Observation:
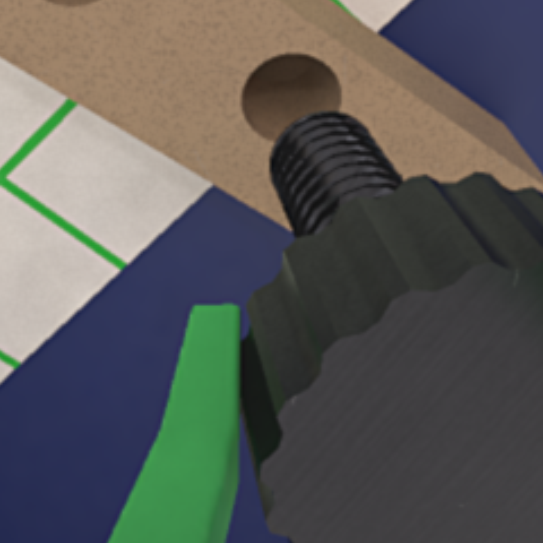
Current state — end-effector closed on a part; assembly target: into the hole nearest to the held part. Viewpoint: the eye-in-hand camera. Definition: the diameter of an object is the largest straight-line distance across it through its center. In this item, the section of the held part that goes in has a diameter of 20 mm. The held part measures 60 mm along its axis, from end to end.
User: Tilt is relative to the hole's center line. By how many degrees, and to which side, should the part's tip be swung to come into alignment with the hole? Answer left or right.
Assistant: 8 degrees, right
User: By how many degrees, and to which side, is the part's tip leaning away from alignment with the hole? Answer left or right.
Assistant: 8 degrees, left
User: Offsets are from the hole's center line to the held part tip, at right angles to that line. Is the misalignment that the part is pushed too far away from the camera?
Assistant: Yes
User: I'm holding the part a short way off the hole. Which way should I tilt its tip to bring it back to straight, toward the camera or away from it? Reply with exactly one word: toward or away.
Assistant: away
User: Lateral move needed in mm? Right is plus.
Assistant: -2.6 mm
